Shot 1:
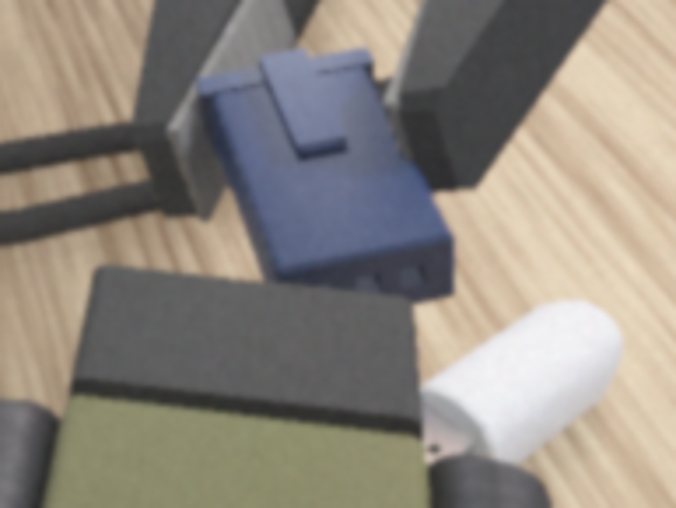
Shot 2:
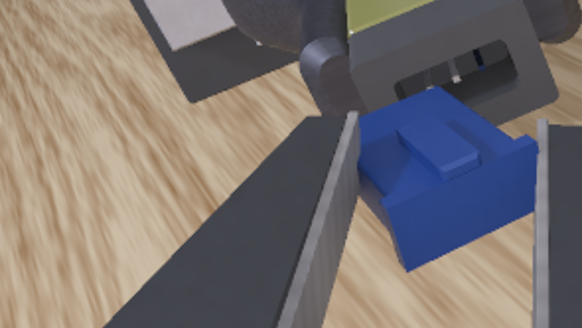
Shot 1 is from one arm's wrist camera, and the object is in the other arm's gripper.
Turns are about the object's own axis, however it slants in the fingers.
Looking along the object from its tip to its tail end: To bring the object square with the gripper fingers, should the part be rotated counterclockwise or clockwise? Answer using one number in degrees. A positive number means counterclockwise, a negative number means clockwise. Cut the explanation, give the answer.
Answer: +17.7
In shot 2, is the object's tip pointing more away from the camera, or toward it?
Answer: Away
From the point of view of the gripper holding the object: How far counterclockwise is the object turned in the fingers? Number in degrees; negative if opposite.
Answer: +17.7
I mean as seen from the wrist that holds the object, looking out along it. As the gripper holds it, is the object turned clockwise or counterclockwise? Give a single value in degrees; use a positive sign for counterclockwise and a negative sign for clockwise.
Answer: +17.7
